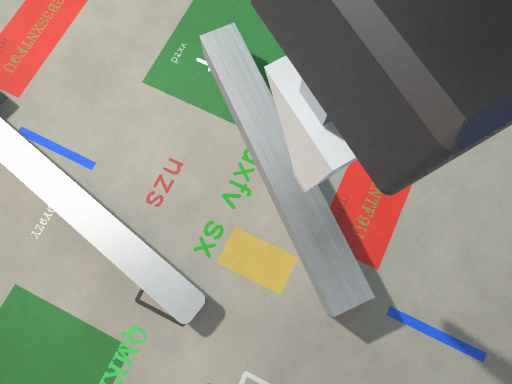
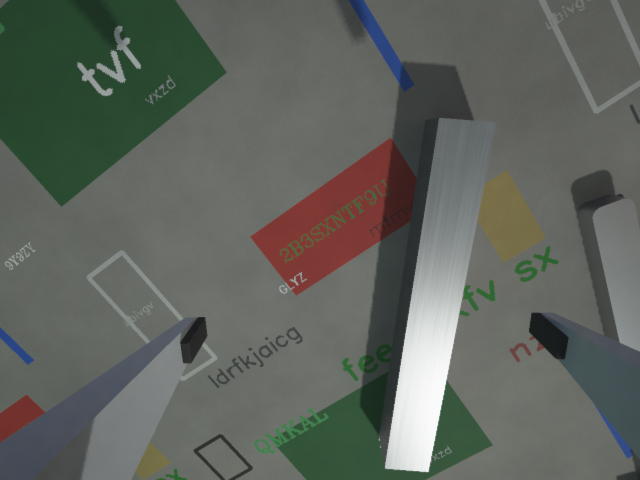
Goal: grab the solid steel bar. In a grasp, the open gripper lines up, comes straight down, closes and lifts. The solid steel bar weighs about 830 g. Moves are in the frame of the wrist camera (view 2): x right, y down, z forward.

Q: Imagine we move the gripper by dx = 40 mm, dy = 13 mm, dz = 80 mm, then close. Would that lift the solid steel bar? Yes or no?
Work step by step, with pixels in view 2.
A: Open fingertips: (331, 315) and (521, 312)
Their height above the table: 14 mm
Way in: clear.
The fingers overlap it by 9 mm from their tips.
Width at the pads: 24 mm
Once gripped, the pads press on it about 5° from head-on.
Weight: about 830 g
Center of mass: (426, 308), 2 mm horizontally from the middle of where it's gripped
The pads can hold that.
Answer: Yes
